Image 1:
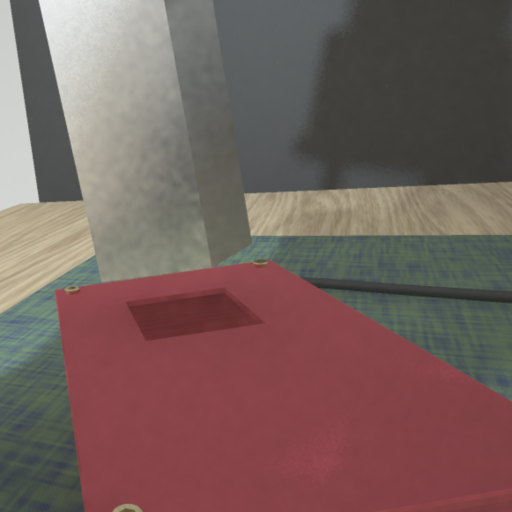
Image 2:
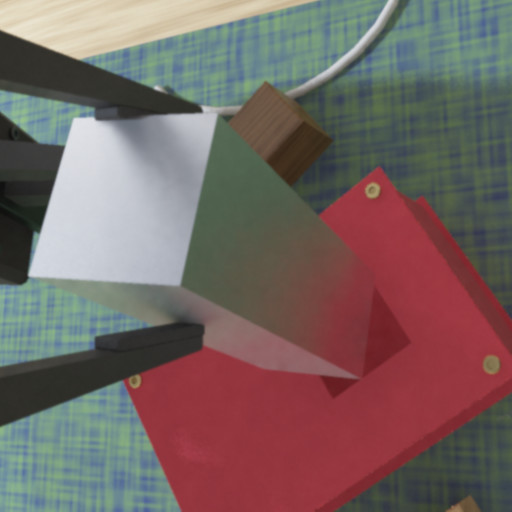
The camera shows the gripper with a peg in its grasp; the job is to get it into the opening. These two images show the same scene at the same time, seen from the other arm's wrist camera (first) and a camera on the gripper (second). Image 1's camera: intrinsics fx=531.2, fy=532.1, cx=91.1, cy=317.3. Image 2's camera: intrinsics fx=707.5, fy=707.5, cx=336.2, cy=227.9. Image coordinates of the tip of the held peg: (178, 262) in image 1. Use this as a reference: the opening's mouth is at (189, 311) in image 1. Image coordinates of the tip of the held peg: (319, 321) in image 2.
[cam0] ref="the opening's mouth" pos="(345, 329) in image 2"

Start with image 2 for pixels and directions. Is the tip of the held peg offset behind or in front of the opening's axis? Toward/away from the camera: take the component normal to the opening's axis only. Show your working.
Image 2: tip at (319, 321), opening at (345, 329)
Image 1: tip at (178, 262), opening at (189, 311)
Let g be the gap along the axis, d the offset away from image 2's camera, and s the offset downward in image 2
s ≈ -1.3 mm
In image 2 it looks 7.4 mm out along the axis: 0.41 g + 0.91 d + 0.01 s = 7.4
In image 1 it looks 12.4 mm out along the axis: 0.93 g - 0.33 d - 0.15 s = 12.4
Solving: g = 13.8 mm, d = 1.9 mm
Final answer: Behind

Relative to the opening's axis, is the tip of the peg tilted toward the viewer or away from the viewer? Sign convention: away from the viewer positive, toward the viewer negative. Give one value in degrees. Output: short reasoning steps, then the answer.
Tip at (319, 321)
50 mm back along its center line: (239, 270)
If it were straight, that would be at (217, 310)
The difference has a component of 14.0 px toward the viewer
At about 3.92 px/mm, that's 14.0 / 3.92 = 3.6 mm
Its rear end leans asin(3.6 / 50) = 4° that way, so its tip points away from the viewer
Final answer: 4

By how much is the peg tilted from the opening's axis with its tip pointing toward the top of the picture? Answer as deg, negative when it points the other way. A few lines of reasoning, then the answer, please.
Tip at (319, 321)
50 mm back along its center line: (239, 270)
If it were straight, that would be at (217, 310)
The difference has a component of 42.2 px toward the top of the picture
At about 4.69 px/mm, that's 42.2 / 4.69 = 9.0 mm
Its rear end leans asin(9.0 / 50) = 10° that way, so its tip points toward the bottom of the picture
Final answer: -10

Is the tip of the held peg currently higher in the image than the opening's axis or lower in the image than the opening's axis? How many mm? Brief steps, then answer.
Tip at (319, 321), opening at (345, 329)
Gap along the axis ≈ 13.8 mm
Pushed straight in, it lands at (340, 324)
Its miss has a component of 4.3 px toward the top of the picture
Scale that way ≈ 3.43 px/mm
Offset = 4.3 / 3.43 = 1.3 mm
Final answer: 1.3 mm higher
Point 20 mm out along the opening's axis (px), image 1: (185, 236)
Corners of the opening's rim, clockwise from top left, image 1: (125, 301), (224, 287), (265, 323), (145, 341)
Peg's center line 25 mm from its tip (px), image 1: (159, 161)
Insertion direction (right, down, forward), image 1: [0.11, 0.93, 0.36]
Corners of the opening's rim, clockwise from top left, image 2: (285, 316), (358, 260), (411, 342), (332, 399)
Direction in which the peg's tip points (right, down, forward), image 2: [0.32, 0.34, 0.88]
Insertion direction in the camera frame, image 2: [0.42, 0.17, 0.89]
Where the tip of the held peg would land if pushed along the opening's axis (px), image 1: (181, 313)
